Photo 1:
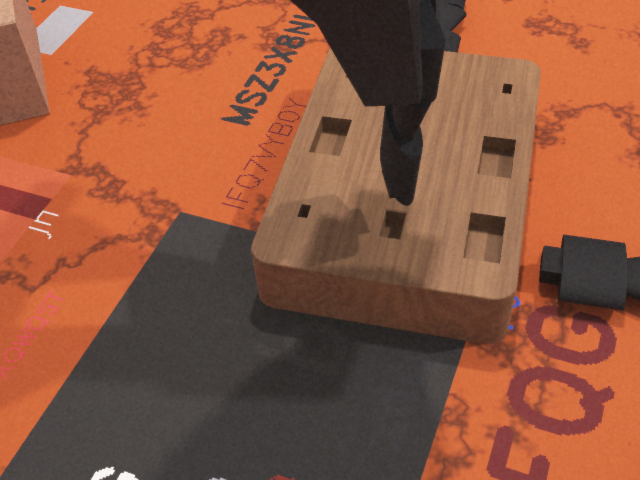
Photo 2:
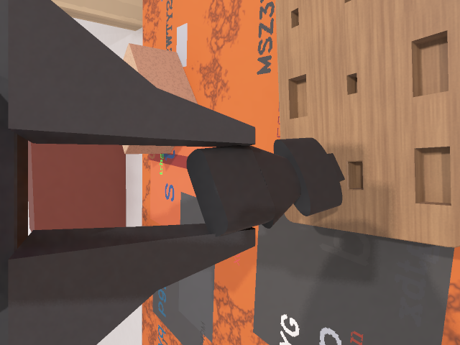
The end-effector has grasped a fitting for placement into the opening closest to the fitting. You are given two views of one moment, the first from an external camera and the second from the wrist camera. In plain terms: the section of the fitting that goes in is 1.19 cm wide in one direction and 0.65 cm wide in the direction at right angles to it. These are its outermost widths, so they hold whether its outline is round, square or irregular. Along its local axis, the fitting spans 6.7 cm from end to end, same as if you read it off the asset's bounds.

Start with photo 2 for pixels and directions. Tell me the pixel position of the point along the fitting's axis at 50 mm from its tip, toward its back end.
(247, 184)
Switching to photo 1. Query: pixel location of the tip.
(395, 184)
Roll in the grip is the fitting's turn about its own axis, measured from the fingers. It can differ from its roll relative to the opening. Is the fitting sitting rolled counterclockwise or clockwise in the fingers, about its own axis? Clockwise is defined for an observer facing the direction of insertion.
Counterclockwise
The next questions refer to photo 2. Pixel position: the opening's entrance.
(354, 175)
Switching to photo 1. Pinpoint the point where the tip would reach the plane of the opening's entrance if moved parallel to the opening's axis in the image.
(394, 216)
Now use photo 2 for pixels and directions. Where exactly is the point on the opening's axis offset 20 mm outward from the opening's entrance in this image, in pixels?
(326, 178)
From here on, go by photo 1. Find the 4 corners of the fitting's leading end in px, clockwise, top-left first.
(382, 173), (400, 171), (408, 196), (389, 198)
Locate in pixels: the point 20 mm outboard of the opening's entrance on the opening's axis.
(393, 181)
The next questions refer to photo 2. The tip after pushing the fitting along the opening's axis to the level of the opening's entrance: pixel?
(354, 167)
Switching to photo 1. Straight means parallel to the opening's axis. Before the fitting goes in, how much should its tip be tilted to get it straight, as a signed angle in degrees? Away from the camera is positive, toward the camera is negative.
-3.8°
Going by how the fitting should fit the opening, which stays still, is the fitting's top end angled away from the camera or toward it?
The top end is angled 3.8 degrees toward the camera.
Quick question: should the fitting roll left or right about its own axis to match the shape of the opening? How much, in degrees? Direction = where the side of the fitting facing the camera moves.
Left, 23.3°
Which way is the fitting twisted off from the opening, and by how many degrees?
Counterclockwise, 23.3°
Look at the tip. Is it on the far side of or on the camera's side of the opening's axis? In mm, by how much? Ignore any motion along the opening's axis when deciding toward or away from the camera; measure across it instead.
Far side, 3.4 mm
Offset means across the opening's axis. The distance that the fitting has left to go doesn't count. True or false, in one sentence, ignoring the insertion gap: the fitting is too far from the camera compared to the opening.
True, it is too far from the camera.
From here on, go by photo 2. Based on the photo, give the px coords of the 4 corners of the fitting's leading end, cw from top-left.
(321, 160), (333, 153), (344, 178), (332, 184)
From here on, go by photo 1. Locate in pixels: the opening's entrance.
(392, 223)
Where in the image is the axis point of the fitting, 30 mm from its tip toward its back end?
(404, 118)
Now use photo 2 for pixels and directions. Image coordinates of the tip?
(333, 169)
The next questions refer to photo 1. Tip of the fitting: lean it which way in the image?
Right
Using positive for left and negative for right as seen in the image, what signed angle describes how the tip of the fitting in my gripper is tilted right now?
4.4°
